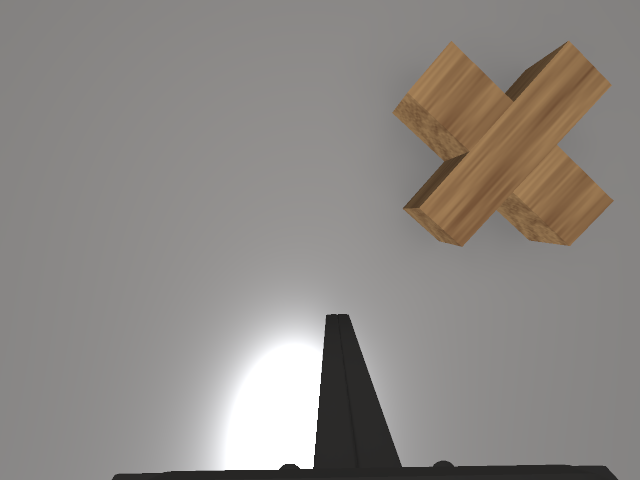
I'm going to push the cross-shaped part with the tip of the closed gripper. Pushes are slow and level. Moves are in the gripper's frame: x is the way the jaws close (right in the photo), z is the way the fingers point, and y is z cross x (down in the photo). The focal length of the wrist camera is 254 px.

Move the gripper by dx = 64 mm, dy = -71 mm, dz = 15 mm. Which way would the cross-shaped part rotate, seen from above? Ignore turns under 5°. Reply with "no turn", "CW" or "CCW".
no turn

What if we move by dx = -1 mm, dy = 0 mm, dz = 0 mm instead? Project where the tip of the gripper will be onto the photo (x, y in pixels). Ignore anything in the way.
[335, 317]

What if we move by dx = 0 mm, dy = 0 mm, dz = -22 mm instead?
[341, 345]

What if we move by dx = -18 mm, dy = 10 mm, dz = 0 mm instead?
[306, 333]

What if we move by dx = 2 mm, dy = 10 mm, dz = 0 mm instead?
[341, 332]
